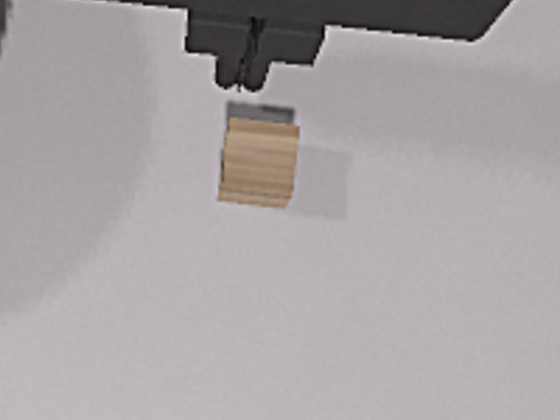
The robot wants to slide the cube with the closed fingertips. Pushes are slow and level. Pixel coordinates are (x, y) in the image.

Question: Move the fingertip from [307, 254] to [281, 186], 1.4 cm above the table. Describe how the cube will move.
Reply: It slides, and turns counterclockwise by about 30° (seen from above).
